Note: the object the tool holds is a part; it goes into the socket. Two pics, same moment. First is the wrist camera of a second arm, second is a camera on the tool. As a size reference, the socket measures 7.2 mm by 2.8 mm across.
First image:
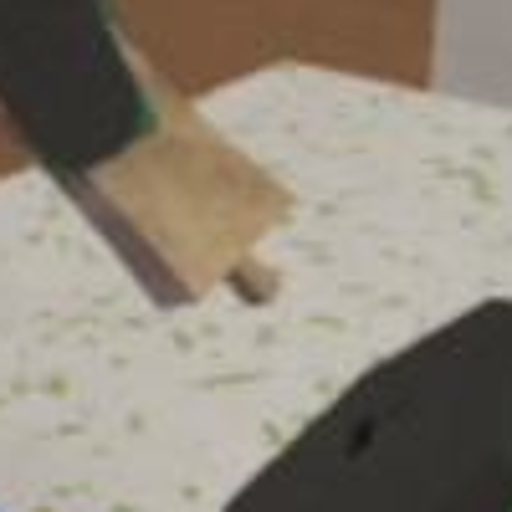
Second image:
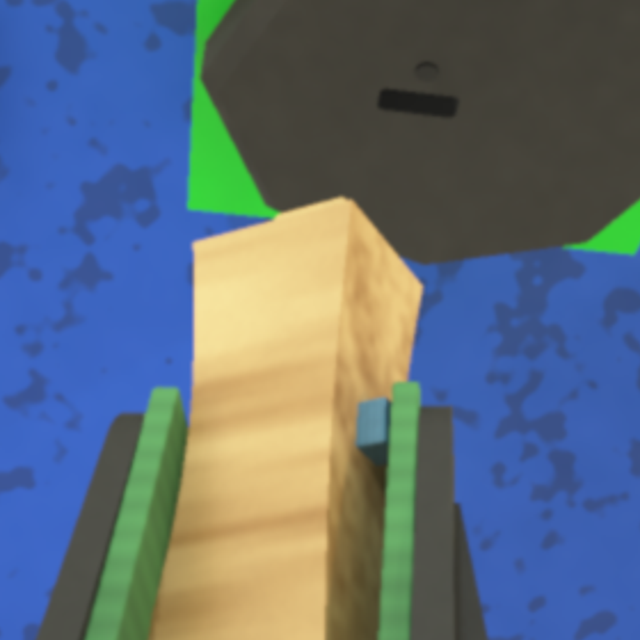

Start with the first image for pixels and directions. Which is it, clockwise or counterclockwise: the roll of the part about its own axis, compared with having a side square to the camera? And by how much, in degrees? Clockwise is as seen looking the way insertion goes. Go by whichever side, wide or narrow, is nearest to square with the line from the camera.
Hard to tell from this view: probably between 9 degrees clockwise and 23 degrees counterclockwise. I'd look again from closer, or from another side.

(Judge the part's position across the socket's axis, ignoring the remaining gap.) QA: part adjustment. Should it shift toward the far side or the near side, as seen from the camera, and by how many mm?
Near side, 8 mm

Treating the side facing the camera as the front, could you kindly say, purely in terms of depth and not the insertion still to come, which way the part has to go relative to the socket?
Toward the front

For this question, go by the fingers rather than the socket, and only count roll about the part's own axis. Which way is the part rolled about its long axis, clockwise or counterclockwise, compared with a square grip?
Counterclockwise

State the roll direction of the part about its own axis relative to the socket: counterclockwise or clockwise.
Counterclockwise

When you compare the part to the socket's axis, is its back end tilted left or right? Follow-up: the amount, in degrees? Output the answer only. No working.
1 degree left
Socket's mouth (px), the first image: [361, 436]
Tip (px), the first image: [266, 297]
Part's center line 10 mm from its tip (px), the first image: [188, 216]
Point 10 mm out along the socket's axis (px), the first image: [284, 354]
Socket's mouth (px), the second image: [418, 103]
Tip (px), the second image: [315, 213]
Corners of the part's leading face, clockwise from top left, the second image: [273, 215], [345, 195], [357, 210], [286, 229]
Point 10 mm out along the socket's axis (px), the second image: [418, 190]
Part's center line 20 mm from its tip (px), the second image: [297, 438]
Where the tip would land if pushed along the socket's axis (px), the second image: [322, 96]
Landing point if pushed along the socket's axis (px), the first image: [363, 402]
